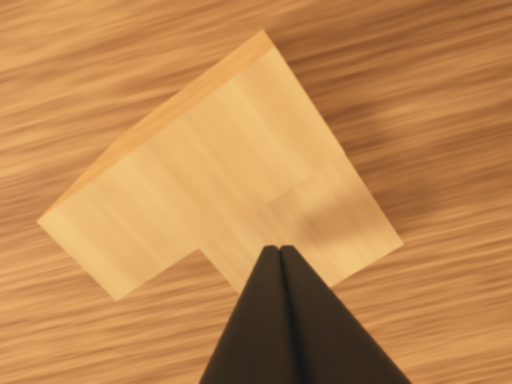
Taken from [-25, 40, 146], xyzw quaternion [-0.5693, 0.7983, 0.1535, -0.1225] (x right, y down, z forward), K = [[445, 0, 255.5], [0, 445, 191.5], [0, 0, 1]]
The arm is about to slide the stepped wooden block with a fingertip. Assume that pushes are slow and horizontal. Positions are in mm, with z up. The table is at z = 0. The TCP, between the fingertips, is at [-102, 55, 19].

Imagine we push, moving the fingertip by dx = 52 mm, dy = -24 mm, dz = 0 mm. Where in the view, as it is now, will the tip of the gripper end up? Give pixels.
[303, 85]

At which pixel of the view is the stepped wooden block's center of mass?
[231, 169]

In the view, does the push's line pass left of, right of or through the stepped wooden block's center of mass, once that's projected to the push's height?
Right of it

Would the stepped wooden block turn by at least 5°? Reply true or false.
true

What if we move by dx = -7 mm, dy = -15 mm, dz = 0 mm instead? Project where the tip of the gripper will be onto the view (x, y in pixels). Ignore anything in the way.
[327, 262]

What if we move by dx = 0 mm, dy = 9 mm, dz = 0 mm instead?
[252, 267]

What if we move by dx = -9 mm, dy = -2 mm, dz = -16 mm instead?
[288, 254]
